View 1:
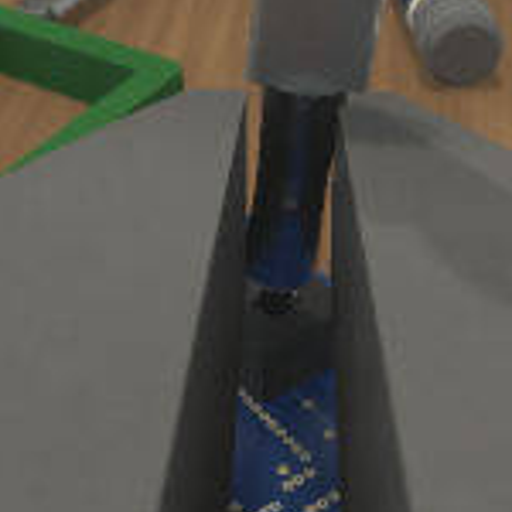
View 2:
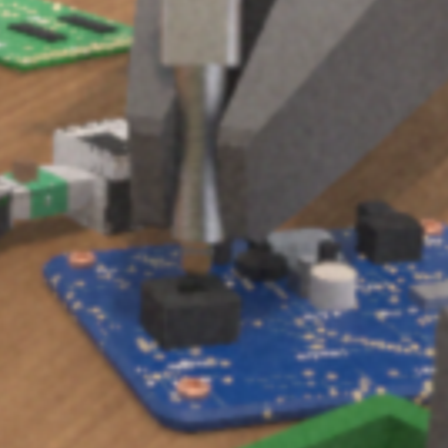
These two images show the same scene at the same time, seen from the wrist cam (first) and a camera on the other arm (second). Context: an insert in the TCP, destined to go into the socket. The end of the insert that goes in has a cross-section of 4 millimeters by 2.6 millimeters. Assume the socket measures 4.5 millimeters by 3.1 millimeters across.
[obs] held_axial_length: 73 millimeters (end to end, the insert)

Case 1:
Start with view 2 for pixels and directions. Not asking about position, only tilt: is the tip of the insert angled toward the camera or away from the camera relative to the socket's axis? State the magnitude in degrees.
Toward, 10°
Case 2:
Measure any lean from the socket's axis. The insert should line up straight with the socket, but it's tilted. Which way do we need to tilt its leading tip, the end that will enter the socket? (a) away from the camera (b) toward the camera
a
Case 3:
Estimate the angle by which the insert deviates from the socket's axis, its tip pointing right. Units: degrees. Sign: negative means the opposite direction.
3
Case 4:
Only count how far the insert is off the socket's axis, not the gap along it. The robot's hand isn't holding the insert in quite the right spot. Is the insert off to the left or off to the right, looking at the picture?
It's off to the right.
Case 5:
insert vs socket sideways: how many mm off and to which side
0.9 mm, right
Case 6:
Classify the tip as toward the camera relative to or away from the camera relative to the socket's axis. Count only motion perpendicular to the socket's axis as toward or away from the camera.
Away
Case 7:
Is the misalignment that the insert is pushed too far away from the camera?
Yes
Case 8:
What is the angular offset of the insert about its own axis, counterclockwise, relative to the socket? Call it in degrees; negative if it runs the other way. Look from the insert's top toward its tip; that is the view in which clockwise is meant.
-38
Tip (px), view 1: [273, 306]
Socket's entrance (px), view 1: [278, 301]
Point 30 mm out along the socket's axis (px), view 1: [280, 17]
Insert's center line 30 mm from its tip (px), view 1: [310, 54]
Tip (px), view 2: [198, 278]
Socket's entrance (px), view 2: [191, 288]
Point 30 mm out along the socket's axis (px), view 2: [203, 63]
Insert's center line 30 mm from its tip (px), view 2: [200, 47]
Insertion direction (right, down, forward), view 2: [-0.04, 0.92, 0.39]
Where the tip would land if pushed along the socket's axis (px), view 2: [198, 284]
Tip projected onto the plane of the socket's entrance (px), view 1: [273, 312]
